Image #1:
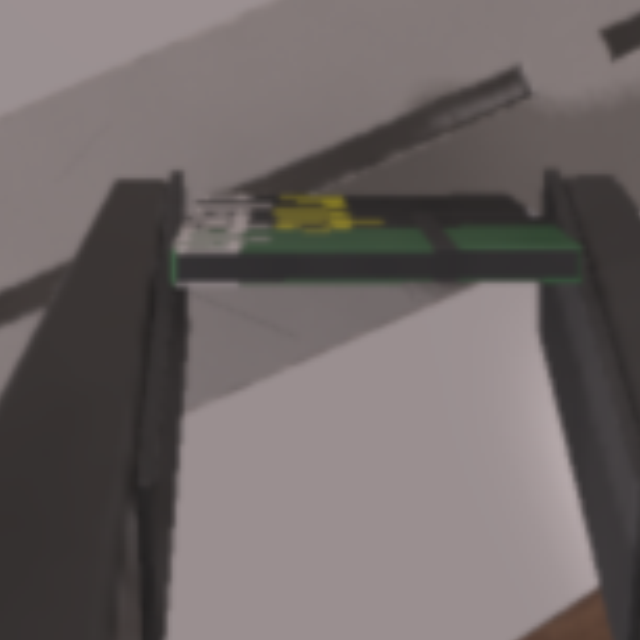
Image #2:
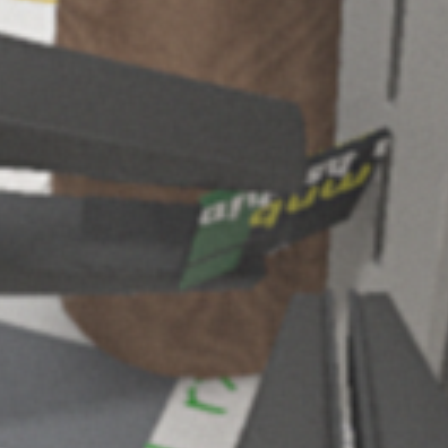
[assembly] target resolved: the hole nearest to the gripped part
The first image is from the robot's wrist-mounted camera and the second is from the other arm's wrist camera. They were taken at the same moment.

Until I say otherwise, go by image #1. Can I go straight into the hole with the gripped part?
Not yet. Twist the gripped part 22.6° counterclockwise, as seen from its rear end. Move the gripped part 2.6 mm right and 5.0 mm toward the top of the picture. Then push it straight in.
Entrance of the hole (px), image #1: (385, 142)
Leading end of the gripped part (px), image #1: (353, 208)
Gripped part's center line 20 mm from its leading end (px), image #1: (366, 240)
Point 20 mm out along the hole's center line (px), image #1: (404, 161)
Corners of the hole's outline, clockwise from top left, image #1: (235, 189), (521, 65), (534, 95), (248, 220)
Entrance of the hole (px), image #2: (380, 208)
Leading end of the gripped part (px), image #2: (367, 175)
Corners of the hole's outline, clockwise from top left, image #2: (381, 141), (391, 149), (379, 270), (370, 261)
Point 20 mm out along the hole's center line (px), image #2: (274, 254)
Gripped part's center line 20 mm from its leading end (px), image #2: (260, 218)
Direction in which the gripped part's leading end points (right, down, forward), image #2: [0.84, -0.26, 0.48]
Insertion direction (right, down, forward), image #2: [0.84, -0.26, 0.48]
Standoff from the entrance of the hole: 0.1 mm
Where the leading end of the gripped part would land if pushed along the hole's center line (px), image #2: (368, 175)
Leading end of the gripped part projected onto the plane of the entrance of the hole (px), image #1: (353, 208)
